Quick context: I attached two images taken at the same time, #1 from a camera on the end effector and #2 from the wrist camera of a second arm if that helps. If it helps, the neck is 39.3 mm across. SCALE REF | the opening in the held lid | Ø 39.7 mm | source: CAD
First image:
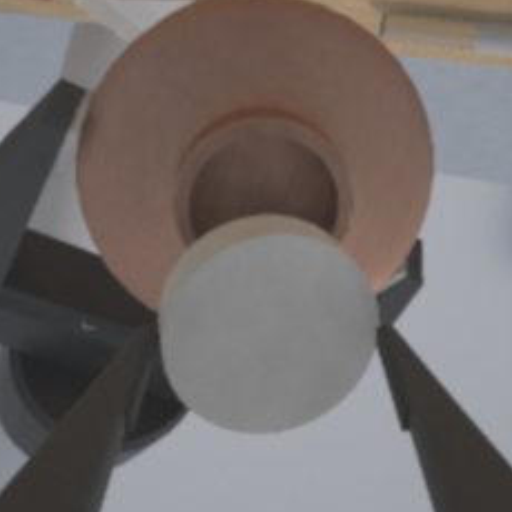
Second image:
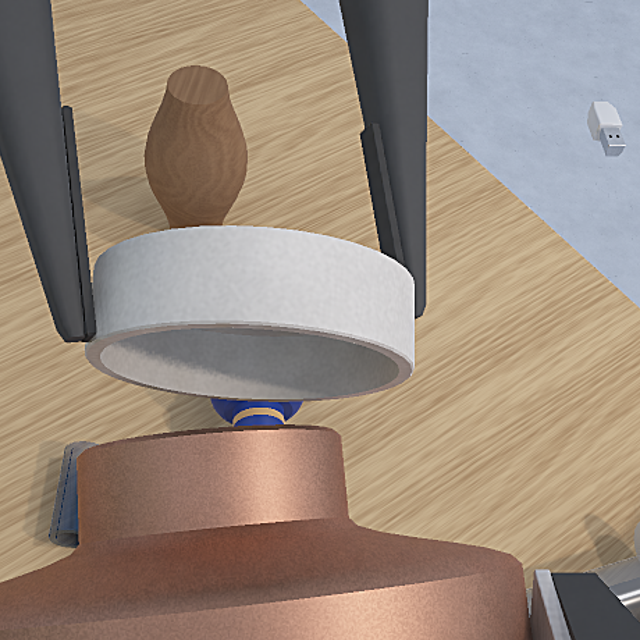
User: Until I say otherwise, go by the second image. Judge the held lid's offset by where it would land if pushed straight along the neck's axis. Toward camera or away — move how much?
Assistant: 19.7 mm away from the camera.
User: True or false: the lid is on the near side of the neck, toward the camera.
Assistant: True
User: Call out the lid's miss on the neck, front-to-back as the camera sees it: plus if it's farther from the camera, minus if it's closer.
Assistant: -19.7 mm
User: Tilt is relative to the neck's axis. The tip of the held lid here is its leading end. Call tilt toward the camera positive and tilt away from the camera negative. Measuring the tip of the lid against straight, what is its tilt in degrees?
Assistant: +3°
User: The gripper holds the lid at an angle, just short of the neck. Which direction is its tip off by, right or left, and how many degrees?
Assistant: Left, 7 degrees
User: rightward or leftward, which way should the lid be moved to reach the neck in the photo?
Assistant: leftward
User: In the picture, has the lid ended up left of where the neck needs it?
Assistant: No
